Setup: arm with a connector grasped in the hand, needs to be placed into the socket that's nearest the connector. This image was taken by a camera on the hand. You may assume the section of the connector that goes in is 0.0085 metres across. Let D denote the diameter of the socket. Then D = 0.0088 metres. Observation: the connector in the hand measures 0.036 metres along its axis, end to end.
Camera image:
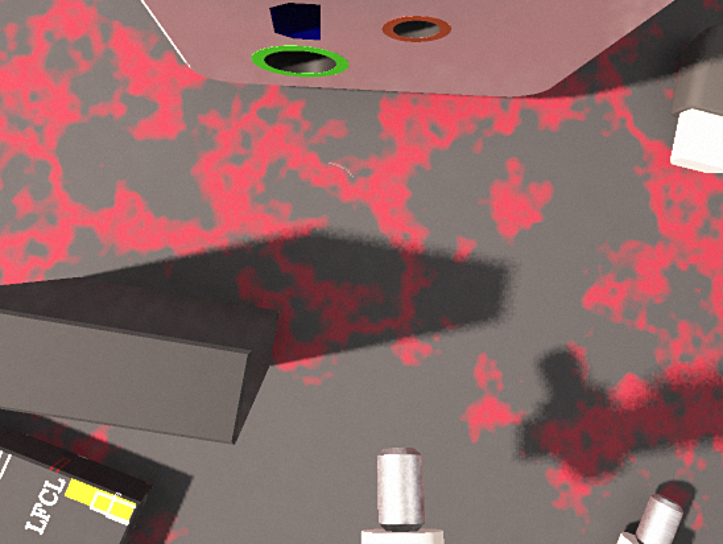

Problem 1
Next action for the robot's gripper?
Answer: Tilt the connector's rear end 4° left and 21° away from the camera, pivoting on its leading end. Move the connector 1 mm right and 6 mm toward the camera. Then push it straight in.
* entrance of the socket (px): [416, 29]
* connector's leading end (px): [399, 448]
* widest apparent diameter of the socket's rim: 47 px
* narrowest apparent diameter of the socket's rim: 18 px
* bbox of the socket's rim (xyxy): [392, 20, 440, 38]
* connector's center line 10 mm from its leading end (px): [401, 506]
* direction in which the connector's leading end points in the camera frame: [-0.01, -0.92, 0.40]
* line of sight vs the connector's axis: 87°
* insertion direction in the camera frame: [0.03, -1.00, 0.04]
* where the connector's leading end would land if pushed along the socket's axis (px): [411, 40]
